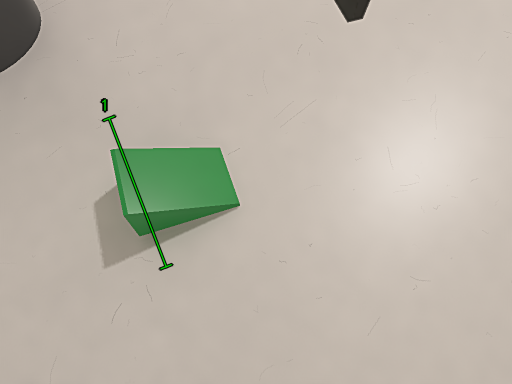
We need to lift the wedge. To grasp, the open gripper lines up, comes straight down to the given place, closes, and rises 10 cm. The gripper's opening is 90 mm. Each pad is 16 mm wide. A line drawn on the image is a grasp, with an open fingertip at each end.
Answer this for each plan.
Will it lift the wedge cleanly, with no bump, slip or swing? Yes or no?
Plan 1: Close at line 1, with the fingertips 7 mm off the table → Yes
